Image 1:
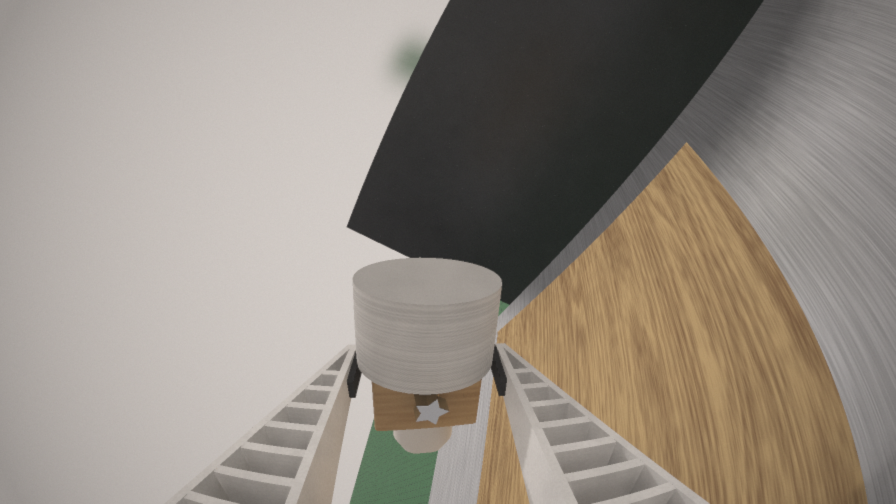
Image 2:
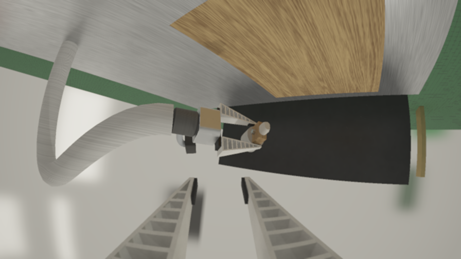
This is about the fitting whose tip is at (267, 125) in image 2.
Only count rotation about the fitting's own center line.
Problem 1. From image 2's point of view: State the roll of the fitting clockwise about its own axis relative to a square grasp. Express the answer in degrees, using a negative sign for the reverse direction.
8
